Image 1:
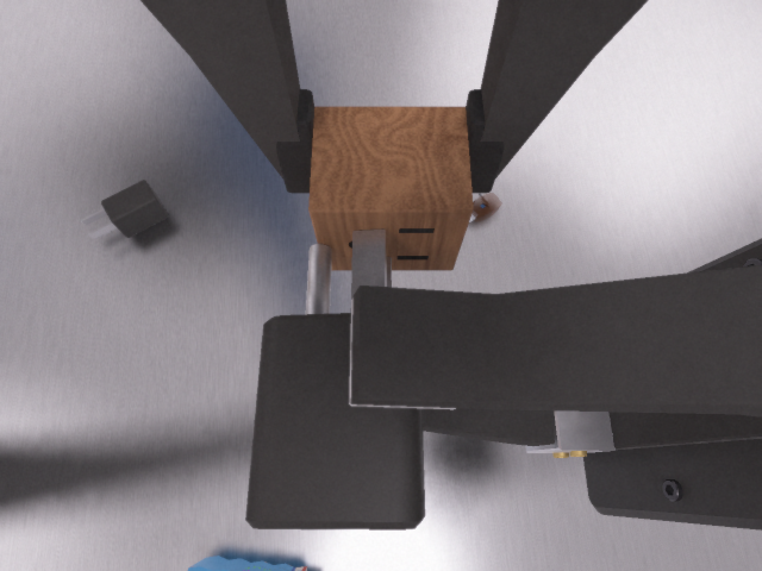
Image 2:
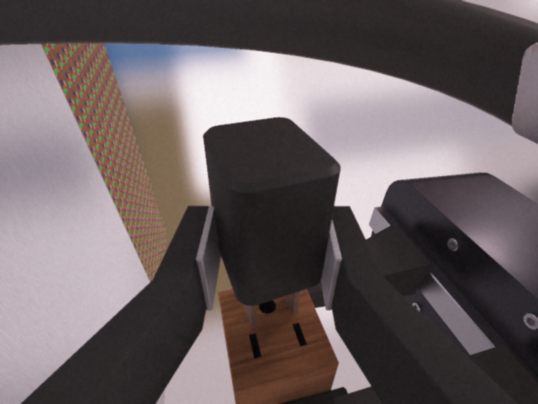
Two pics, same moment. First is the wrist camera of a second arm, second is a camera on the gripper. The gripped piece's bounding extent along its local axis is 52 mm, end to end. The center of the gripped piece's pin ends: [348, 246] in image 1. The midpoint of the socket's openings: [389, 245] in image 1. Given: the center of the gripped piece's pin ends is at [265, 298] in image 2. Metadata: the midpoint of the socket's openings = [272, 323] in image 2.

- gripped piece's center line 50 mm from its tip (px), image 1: [341, 510]
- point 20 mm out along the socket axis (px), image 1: [390, 338]
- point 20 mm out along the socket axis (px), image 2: [273, 278]
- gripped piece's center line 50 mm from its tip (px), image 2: [266, 153]
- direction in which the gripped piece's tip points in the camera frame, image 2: [-0.01, 0.80, 0.60]
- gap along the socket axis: 0.2 mm
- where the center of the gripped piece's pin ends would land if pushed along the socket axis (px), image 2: [265, 298]
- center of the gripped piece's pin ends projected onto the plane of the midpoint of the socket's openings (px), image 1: [348, 245]

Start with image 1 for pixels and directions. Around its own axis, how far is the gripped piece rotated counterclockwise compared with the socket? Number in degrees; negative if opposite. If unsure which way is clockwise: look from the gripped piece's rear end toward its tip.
6

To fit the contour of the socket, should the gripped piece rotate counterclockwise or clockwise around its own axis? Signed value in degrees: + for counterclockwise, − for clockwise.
-6

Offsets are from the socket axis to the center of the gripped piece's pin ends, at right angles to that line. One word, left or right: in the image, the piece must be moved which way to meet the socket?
right

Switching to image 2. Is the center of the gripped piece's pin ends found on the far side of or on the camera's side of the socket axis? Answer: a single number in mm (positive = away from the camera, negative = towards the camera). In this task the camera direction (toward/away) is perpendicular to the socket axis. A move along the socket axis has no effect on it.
8.1

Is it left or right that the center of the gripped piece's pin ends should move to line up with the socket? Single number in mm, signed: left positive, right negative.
-2.3
